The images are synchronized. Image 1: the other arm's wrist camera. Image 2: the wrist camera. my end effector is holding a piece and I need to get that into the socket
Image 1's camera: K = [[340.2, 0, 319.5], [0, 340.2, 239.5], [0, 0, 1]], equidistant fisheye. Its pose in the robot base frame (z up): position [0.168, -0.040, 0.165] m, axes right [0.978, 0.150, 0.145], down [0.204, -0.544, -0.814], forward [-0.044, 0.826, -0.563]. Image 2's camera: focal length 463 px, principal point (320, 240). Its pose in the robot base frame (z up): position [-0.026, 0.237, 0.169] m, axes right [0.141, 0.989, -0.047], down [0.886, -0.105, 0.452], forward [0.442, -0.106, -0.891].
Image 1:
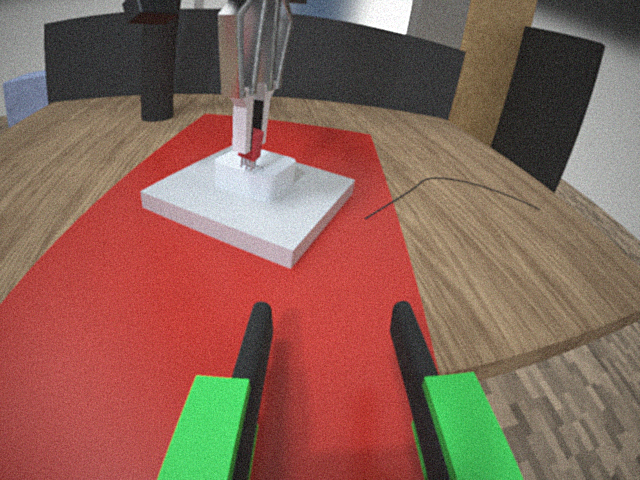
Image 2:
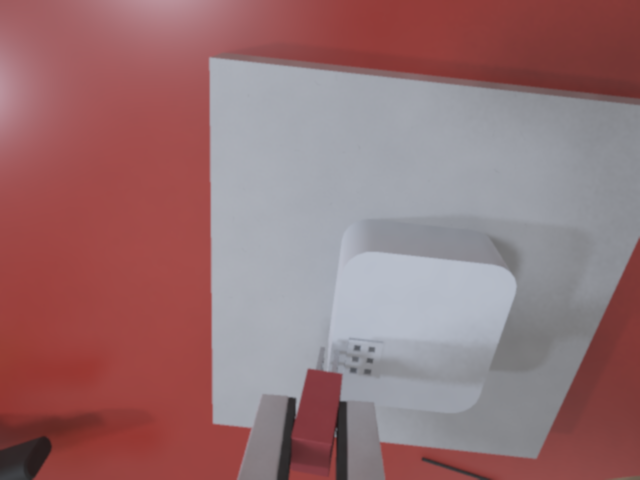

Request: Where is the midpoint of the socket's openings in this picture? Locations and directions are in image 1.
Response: (255, 167)
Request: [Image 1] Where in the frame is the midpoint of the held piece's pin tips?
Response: (247, 167)
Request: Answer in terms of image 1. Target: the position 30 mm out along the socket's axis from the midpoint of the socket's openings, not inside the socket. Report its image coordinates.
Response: (258, 135)
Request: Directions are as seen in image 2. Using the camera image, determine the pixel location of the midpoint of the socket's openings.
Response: (362, 360)
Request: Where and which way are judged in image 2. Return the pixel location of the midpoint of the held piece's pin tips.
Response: (329, 359)
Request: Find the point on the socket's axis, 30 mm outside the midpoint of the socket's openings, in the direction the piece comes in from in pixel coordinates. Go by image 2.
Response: (366, 430)
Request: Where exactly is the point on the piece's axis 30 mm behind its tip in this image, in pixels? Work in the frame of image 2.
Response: (314, 438)
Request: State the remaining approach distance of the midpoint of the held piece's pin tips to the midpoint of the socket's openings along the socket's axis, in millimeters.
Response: 3.0 mm
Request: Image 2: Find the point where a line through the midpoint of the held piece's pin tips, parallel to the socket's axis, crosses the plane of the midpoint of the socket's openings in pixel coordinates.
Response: (329, 354)
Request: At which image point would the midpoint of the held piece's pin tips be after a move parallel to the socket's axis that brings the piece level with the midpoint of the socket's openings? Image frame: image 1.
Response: (247, 171)
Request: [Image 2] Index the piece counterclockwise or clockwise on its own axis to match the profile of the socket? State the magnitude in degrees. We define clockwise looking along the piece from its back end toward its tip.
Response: clockwise, 3°
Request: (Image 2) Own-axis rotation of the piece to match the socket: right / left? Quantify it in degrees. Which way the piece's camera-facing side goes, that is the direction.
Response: right, 3°
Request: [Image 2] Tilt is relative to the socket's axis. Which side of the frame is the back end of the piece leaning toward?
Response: Left
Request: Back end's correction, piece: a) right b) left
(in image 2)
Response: a
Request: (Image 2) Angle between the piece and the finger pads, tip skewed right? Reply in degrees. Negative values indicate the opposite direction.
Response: 6
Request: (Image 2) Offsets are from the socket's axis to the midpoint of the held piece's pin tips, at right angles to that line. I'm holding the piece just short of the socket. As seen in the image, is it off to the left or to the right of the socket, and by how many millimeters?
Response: To the left, 11.6 mm
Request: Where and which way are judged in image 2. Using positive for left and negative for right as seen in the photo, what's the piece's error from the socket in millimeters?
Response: +11.6 mm
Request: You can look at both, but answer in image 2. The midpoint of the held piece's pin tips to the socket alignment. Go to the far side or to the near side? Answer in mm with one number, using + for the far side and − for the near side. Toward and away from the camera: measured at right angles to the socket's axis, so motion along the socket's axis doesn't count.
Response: 2.8
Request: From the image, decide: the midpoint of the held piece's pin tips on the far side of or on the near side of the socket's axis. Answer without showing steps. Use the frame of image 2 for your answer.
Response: near side
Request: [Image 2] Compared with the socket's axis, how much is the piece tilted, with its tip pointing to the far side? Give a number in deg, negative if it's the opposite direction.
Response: -6
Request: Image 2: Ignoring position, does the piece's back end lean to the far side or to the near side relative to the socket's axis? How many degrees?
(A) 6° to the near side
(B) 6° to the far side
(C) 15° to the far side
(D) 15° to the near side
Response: B
